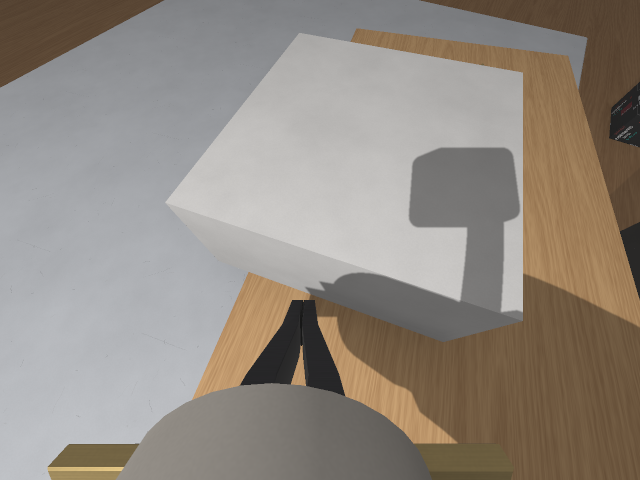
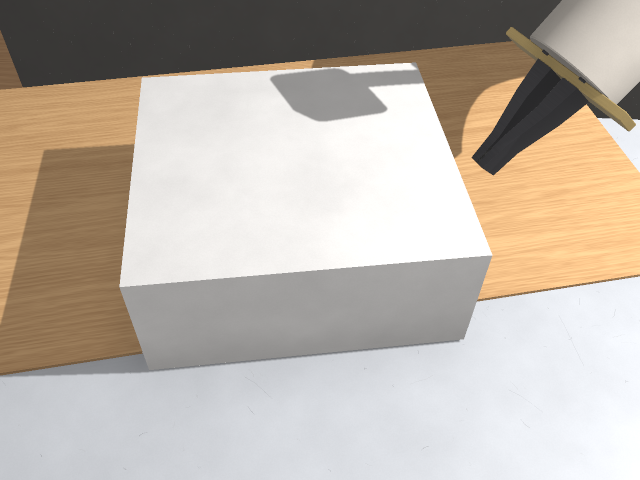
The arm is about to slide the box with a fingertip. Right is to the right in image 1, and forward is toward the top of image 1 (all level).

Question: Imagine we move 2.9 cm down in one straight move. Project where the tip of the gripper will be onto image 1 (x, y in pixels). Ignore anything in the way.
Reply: (306, 323)

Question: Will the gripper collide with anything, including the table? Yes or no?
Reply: No

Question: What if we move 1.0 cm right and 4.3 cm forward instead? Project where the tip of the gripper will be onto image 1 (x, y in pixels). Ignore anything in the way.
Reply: (321, 243)

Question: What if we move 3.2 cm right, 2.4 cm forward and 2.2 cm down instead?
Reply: (355, 284)

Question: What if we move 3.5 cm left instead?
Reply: (239, 314)

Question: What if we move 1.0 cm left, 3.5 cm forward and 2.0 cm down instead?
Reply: (291, 267)

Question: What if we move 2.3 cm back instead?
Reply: (302, 362)

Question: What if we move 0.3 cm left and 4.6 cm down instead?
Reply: (304, 328)

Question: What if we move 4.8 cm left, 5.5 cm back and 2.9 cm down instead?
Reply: (216, 429)

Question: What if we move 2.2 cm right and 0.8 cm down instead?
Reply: (344, 318)
